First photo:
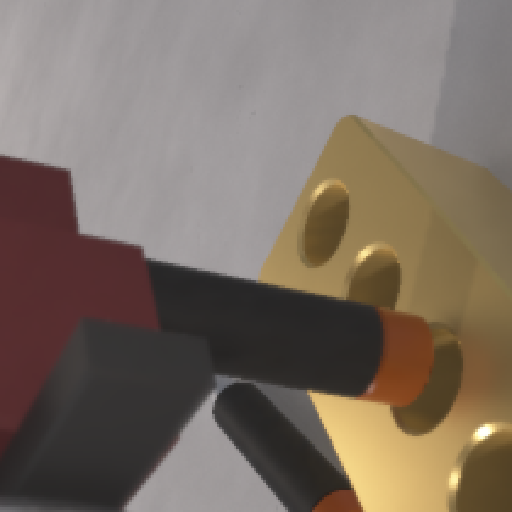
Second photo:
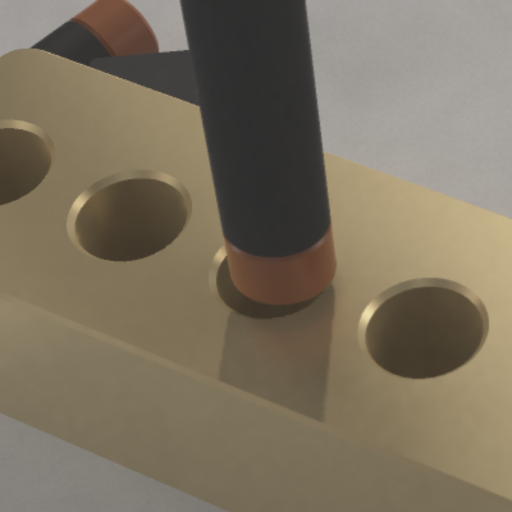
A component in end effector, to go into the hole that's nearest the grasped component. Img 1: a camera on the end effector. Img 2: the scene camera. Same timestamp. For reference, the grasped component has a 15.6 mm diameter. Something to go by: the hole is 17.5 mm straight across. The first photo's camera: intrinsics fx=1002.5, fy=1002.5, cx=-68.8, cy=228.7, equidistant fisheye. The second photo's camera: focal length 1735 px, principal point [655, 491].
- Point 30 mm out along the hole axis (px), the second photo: [226, 124]
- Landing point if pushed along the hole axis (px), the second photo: [286, 280]
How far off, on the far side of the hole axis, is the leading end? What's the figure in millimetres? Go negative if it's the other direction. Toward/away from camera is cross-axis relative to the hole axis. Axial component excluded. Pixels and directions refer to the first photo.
2
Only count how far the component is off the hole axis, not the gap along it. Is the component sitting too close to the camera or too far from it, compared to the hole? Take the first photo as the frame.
Too far
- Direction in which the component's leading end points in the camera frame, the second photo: [-0.06, 0.61, 0.79]
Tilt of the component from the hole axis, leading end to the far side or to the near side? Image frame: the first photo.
Near side
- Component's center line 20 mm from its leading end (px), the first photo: [309, 342]
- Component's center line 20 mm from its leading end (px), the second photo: [268, 170]
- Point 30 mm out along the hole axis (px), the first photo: [278, 339]
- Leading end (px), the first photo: [411, 361]
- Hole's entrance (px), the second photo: [272, 269]
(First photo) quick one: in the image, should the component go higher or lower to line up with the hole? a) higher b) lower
b
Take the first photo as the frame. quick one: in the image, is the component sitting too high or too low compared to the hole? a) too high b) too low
a
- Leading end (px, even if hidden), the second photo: [284, 271]
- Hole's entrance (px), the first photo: [424, 378]
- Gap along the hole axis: 2 mm
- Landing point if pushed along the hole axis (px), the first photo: [420, 363]
